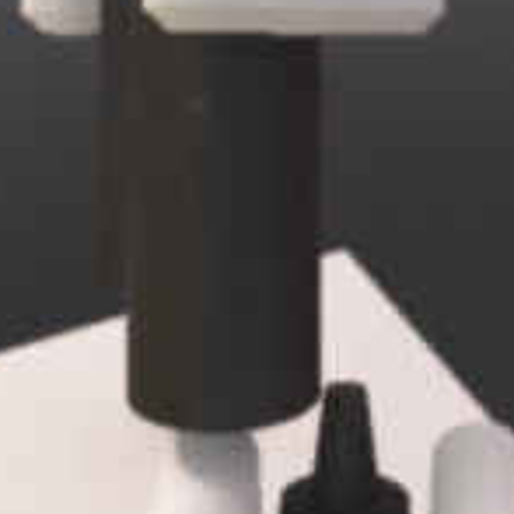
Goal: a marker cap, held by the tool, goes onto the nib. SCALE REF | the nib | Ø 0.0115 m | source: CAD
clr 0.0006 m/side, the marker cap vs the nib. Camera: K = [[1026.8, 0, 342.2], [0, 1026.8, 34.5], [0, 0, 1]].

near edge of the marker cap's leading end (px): (218,434)
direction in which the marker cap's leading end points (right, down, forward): [-0.01, 1.00, 0.00]
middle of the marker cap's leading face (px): (225,397)
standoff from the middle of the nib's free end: 0.2 mm
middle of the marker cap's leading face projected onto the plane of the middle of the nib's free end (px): (224,399)
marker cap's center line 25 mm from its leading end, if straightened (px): (226,69)
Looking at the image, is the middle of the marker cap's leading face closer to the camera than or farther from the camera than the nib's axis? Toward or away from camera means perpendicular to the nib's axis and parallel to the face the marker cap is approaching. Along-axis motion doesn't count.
closer
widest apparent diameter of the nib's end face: 43 px
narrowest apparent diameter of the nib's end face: 15 px
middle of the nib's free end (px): (345,387)
